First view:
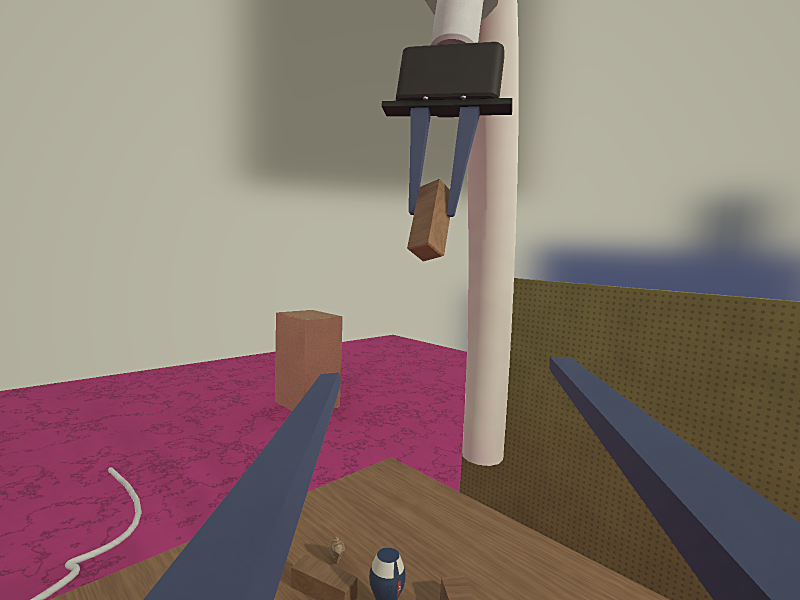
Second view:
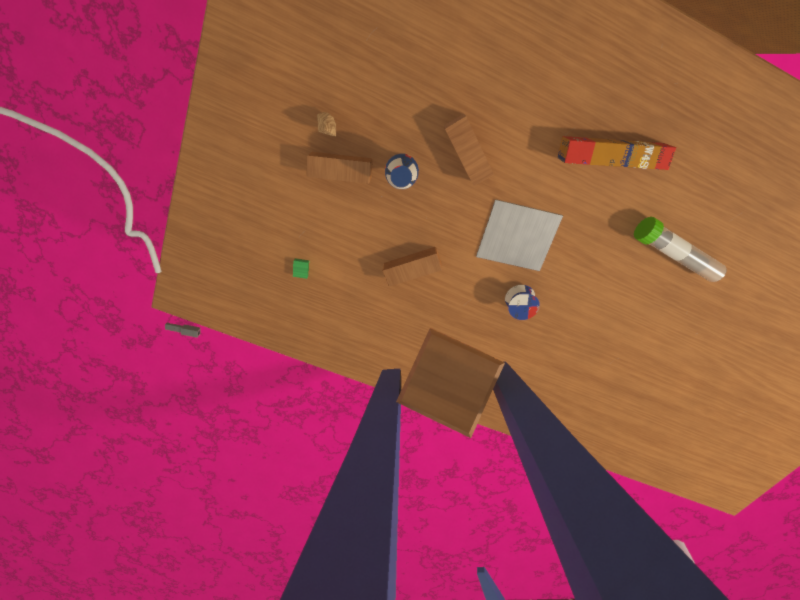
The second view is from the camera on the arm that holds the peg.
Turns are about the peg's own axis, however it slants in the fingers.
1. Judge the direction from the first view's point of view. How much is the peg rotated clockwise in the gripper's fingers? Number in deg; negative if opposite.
-29

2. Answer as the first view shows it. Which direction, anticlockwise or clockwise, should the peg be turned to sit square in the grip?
clockwise

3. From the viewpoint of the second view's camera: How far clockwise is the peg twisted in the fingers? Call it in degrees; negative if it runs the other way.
+29
